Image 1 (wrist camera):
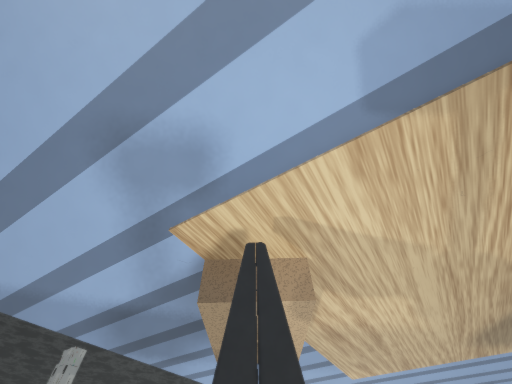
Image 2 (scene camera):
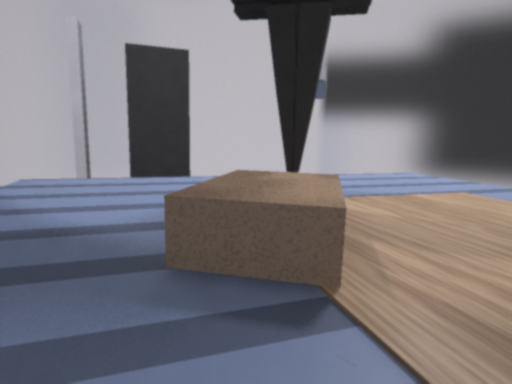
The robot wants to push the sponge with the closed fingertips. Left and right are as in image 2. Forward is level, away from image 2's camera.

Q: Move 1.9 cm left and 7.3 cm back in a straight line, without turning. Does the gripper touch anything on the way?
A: Yes
